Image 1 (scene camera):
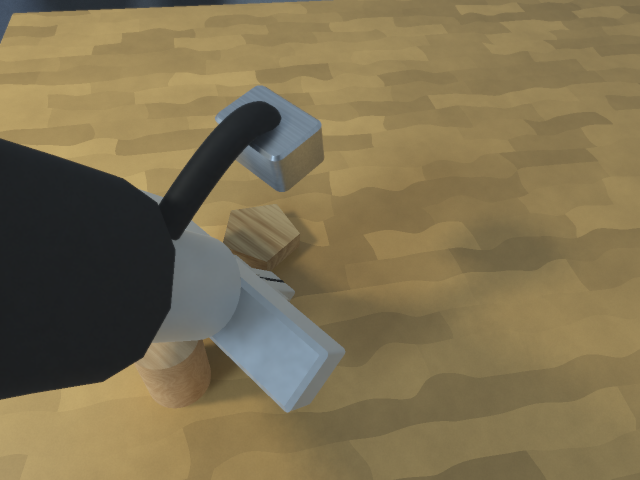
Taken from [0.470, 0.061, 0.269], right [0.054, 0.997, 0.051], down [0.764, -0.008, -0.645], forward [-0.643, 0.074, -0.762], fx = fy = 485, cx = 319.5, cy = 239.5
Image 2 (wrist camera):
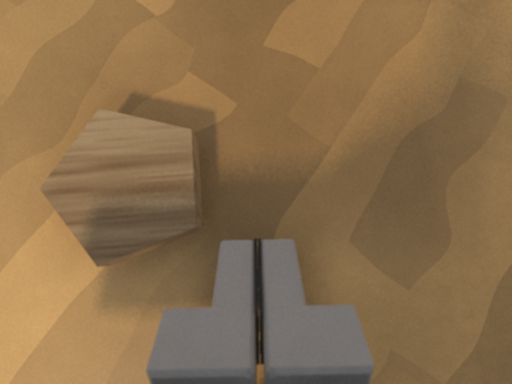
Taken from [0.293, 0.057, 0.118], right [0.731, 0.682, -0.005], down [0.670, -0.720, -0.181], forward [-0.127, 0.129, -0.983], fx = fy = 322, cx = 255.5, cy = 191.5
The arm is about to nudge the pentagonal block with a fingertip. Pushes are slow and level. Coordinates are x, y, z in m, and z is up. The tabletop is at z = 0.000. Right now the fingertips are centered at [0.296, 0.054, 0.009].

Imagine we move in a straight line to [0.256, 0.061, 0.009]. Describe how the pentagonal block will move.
It slides, and turns counterclockwise by about 25° (seen from above).
